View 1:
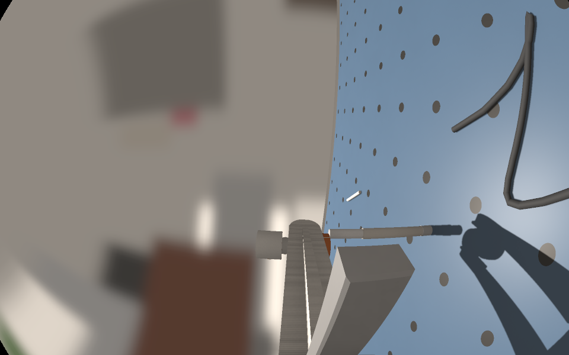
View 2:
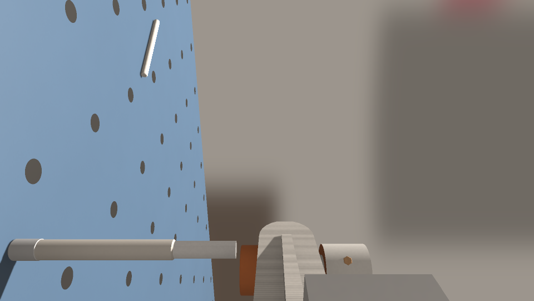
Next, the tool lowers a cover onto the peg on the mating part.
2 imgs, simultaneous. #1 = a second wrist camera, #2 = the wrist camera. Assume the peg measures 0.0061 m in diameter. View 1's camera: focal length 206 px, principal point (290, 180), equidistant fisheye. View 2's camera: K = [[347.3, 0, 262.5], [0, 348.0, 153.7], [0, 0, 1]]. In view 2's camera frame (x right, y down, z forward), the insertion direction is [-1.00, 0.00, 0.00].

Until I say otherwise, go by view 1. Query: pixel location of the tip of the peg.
(329, 233)

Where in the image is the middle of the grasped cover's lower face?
(327, 246)

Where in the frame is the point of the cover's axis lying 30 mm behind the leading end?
(275, 245)

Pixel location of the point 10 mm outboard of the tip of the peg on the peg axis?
(313, 233)

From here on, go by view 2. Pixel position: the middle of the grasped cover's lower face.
(240, 269)

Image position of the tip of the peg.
(236, 249)

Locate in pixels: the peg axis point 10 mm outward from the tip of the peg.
(264, 249)

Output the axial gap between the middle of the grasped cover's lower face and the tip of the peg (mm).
2 mm

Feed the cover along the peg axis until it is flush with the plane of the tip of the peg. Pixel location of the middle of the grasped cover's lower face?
(233, 269)

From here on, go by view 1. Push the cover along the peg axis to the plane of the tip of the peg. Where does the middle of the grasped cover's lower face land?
(332, 246)

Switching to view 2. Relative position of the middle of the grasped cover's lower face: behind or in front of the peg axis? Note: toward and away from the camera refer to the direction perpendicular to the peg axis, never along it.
In front

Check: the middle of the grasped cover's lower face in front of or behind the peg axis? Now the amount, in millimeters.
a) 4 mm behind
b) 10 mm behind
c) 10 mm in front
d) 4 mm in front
c

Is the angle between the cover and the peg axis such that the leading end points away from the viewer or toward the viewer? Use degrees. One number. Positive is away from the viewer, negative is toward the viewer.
0

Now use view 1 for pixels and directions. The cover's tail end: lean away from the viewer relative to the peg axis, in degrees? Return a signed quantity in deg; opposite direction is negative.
0
